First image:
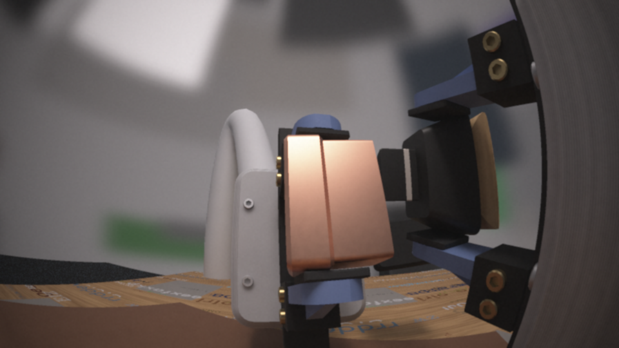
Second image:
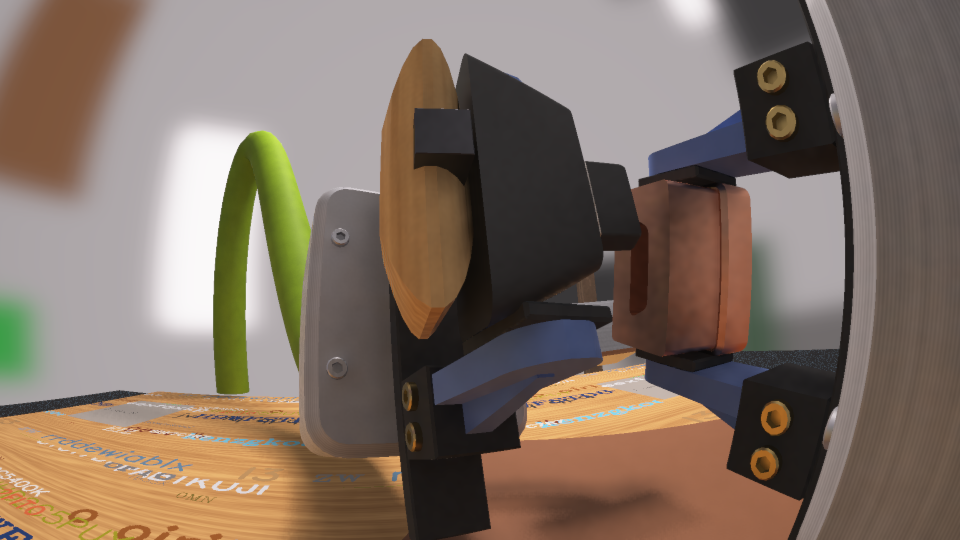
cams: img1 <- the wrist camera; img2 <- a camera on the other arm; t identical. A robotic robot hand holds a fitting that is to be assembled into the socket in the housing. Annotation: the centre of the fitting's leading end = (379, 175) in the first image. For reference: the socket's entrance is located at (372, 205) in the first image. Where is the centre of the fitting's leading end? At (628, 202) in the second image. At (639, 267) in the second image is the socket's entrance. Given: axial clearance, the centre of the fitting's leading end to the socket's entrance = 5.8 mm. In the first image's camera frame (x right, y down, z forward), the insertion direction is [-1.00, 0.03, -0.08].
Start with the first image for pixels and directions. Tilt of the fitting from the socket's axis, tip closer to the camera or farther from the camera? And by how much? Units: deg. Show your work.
Tip at (379, 175)
30 mm back along its center line: (454, 175)
If it were straight, that would be at (453, 172)
The difference has a component of 0.8 px closer to the camera
At about 1.61 px/mm, that's 0.8 / 1.61 = 0.5 mm
Its tail end leans asin(0.5 / 30) = 1° that way, so its tip points farther from the camera
Final answer: Farther, 1 deg
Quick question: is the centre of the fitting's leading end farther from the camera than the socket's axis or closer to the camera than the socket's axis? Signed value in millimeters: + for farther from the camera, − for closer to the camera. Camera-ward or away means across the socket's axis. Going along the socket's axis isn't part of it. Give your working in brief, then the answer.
The first image: tip at (379, 175), socket at (372, 205)
The second image: tip at (628, 202), socket at (639, 267)
Let g be the gap along the axis, d the offset away from the first image's camera, and s the offset downward in the first image
s ≈ -8.8 mm
In the first image it looks 2.8 mm out along the axis: 0.95 g - 0.32 d - 0.02 s = 2.8
In the second image it looks -11.6 mm across the axis (down is positive): -0.4 d + 0.92 s = -11.6
Solving: g = 5.7 mm, d = 8.8 mm
Final answer: +8.8
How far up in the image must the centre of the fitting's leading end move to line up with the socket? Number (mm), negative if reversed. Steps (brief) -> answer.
Tip at (379, 175), socket at (372, 205)
Gap along the axis ≈ 5.8 mm
Pushed straight in, it lands at (362, 175)
Its miss has a component of 29.8 px up in the image
Scale that way ≈ 3.37 px/mm
Offset = 29.8 / 3.37 = 8.8 mm
Final answer: -8.8
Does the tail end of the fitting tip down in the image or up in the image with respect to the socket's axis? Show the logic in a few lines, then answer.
Tip at (379, 175)
30 mm back along its center line: (454, 175)
If it were straight, that would be at (453, 172)
The difference has a component of 3.3 px down in the image
At about 2.75 px/mm, that's 3.3 / 2.75 = 1.2 mm
Its tail end leans asin(1.2 / 30) = 2° that way, so its tip points up in the image
Final answer: Down
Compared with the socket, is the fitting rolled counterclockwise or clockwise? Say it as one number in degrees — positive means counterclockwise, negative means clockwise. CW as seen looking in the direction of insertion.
+17
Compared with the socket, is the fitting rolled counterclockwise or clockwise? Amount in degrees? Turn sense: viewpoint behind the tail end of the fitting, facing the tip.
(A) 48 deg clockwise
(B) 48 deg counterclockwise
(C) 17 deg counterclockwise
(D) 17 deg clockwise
C
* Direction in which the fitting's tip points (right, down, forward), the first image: [-1.00, -0.01, -0.06]
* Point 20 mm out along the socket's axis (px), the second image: (546, 266)
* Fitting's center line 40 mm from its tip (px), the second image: (398, 198)
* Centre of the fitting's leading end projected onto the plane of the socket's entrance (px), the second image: (652, 205)
